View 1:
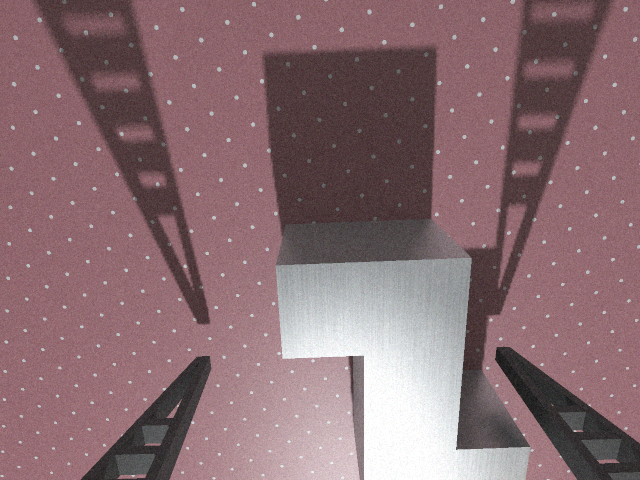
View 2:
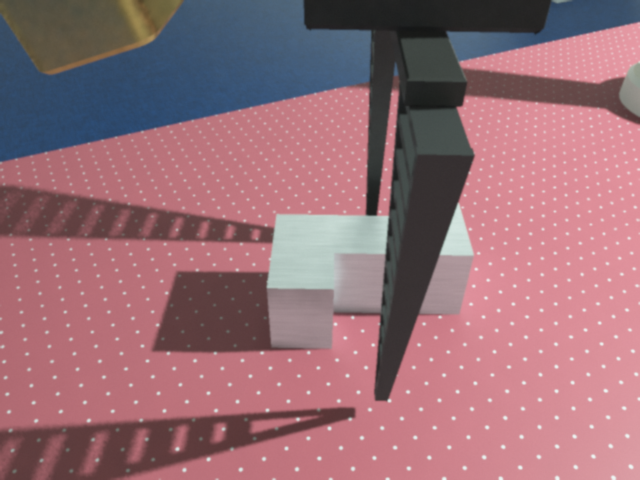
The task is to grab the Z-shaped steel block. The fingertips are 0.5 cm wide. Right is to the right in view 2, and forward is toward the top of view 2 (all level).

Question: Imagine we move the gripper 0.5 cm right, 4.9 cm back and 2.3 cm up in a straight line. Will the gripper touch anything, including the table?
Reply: Yes.
